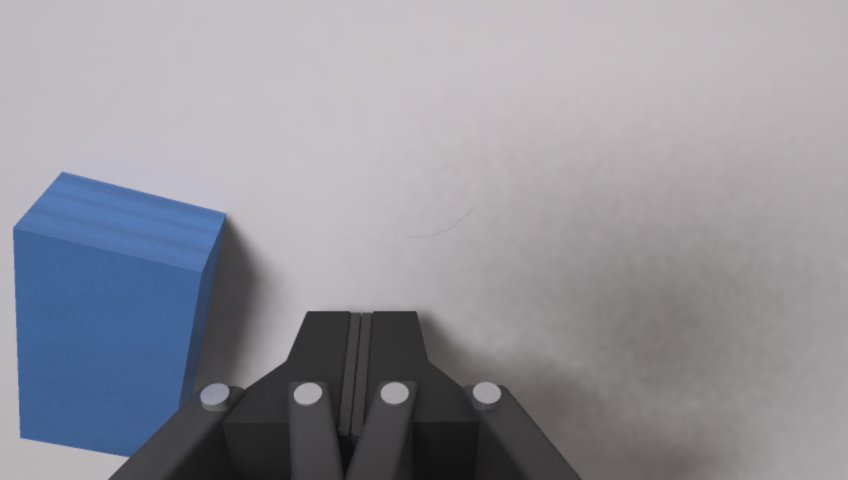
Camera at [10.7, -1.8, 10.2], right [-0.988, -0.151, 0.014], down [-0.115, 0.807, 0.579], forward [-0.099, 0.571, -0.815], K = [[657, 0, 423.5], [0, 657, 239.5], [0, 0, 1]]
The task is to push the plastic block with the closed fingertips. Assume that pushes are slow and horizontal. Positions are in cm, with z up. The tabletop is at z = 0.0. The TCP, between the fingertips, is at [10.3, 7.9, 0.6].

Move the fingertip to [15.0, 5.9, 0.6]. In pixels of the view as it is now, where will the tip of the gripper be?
[114, 248]

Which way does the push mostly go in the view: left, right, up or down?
left

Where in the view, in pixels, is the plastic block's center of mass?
[119, 329]

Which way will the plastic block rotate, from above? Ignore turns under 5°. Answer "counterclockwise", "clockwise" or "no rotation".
counterclockwise

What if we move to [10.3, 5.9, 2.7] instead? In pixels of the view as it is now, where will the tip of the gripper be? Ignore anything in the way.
[368, 358]

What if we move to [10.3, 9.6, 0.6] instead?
[356, 405]

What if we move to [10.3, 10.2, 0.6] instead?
[354, 423]
